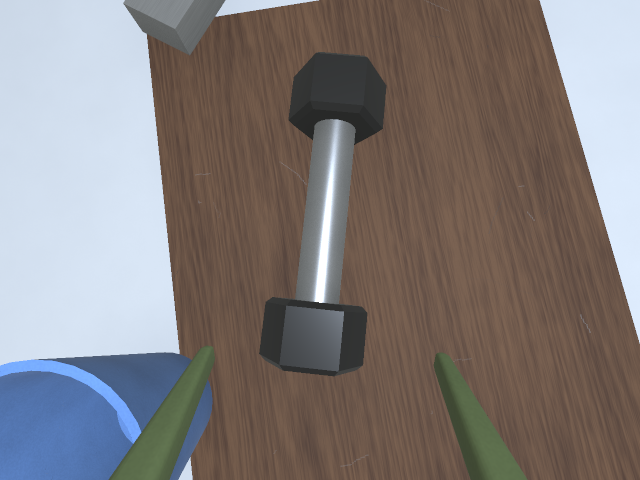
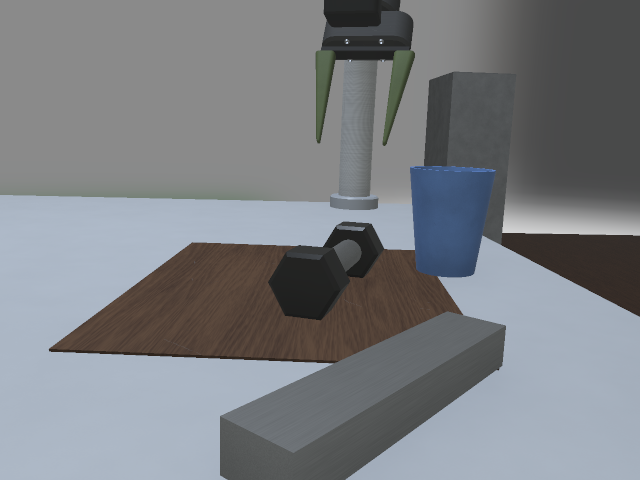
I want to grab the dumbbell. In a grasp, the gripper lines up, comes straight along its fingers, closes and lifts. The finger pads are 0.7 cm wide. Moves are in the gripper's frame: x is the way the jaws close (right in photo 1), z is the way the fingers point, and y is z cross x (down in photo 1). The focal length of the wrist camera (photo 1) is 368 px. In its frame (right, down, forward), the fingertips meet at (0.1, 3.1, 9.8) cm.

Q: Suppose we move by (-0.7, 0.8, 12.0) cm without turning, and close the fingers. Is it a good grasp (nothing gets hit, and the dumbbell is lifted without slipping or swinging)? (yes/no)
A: yes

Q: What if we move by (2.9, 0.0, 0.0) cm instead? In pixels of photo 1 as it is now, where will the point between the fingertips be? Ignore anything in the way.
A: (433, 360)

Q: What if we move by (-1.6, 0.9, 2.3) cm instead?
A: (277, 326)
